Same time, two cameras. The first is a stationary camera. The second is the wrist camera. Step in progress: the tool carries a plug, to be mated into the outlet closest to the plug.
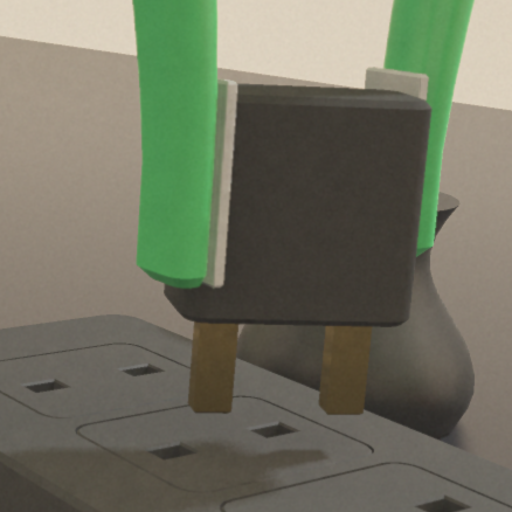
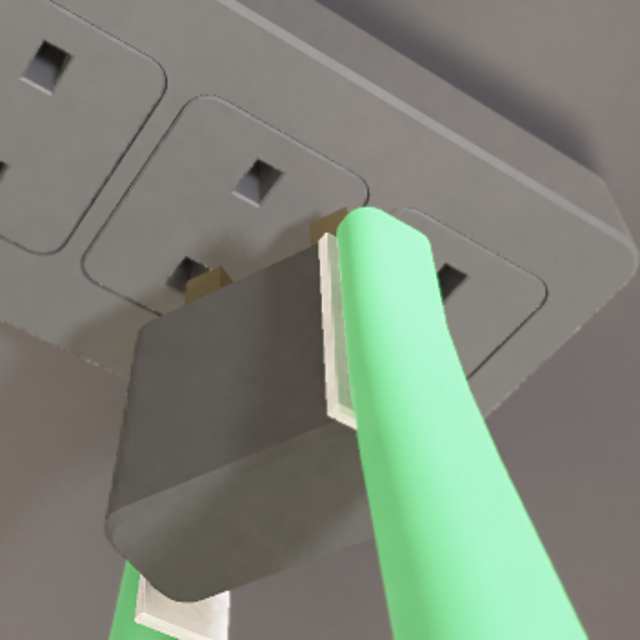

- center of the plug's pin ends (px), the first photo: (275, 411)
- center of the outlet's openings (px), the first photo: (223, 439)
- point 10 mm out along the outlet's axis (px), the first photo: (228, 382)
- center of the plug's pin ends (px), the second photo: (271, 252)
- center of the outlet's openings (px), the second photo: (221, 231)
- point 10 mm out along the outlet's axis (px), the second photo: (218, 269)
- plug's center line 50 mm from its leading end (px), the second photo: (270, 505)
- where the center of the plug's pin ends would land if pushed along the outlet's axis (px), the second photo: (271, 229)
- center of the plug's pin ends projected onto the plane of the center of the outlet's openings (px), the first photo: (272, 447)
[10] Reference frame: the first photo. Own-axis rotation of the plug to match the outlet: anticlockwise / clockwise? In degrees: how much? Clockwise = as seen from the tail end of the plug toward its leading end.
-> anticlockwise, 27°
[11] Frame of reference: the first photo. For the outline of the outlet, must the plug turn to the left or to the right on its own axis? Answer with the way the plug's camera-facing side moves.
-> right
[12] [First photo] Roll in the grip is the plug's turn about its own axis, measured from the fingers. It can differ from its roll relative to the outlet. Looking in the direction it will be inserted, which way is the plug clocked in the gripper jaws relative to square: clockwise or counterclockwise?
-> Clockwise
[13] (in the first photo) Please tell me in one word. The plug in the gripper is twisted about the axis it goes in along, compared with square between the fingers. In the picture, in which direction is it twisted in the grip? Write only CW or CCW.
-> CW
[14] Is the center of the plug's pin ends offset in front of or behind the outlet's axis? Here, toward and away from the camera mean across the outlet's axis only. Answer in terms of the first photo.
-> in front
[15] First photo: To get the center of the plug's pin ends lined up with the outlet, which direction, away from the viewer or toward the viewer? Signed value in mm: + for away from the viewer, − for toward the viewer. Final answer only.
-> 1.3
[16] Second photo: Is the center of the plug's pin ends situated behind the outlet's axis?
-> no
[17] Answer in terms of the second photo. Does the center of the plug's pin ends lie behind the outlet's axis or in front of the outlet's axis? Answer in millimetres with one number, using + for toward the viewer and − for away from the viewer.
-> 1.0
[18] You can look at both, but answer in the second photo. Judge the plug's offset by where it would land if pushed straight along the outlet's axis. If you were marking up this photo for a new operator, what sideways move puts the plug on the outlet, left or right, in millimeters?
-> Left, 8.0 mm
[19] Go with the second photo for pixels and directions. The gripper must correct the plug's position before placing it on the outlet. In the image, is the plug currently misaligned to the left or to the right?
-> To the right
